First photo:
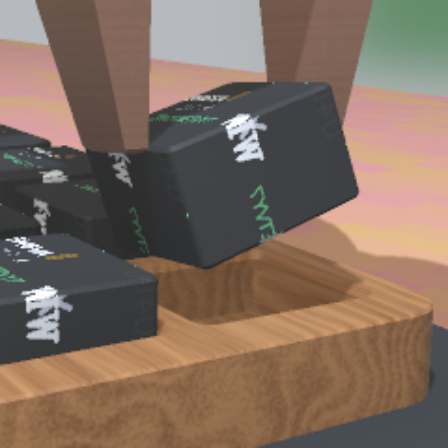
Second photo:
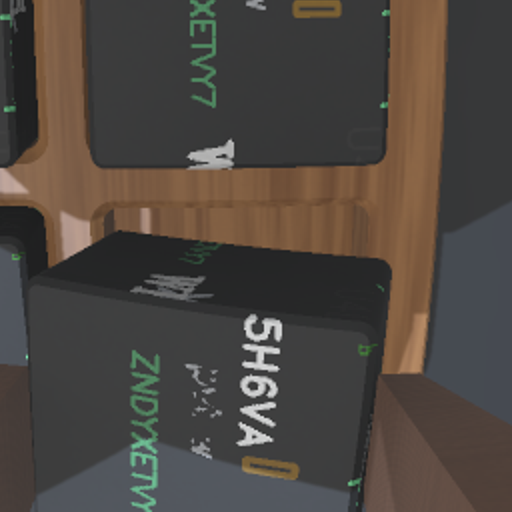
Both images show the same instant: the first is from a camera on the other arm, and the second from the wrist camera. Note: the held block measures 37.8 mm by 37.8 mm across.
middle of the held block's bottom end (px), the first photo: (236, 222)
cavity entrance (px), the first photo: (234, 283)
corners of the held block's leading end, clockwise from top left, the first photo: (119, 247), (259, 183), (358, 196), (207, 270)
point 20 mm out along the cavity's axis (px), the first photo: (237, 186)
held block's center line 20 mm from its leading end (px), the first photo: (208, 129)
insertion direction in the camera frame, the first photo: [-0.04, 0.98, 0.18]
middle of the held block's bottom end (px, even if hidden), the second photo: (238, 375)
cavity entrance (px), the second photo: (236, 331)
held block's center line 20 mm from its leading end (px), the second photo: (193, 446)
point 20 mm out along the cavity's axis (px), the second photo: (241, 405)
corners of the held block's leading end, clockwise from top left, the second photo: (116, 233), (386, 263), (358, 502), (114, 459)
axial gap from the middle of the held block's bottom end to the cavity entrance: 13 mm
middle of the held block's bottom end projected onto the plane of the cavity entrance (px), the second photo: (236, 331)
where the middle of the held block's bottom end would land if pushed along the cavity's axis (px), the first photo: (234, 283)
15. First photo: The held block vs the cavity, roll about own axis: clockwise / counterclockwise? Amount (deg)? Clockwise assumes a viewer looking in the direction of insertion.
clockwise, 2°
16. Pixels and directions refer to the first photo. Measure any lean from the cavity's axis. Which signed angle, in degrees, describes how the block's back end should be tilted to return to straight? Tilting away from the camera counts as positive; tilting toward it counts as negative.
+4°
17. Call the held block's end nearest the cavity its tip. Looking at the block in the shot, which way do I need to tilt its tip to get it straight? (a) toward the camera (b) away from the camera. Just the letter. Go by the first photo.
a
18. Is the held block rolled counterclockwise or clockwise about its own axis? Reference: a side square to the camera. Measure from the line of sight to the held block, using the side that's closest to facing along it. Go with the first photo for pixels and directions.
counterclockwise
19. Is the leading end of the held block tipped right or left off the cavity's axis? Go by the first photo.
right
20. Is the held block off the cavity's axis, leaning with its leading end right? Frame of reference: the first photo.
yes
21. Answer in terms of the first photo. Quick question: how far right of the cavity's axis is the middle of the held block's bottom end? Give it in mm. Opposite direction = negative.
0
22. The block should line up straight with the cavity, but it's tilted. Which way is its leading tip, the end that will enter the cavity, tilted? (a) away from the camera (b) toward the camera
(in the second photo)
a
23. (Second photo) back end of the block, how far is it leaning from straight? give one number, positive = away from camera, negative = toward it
-8°
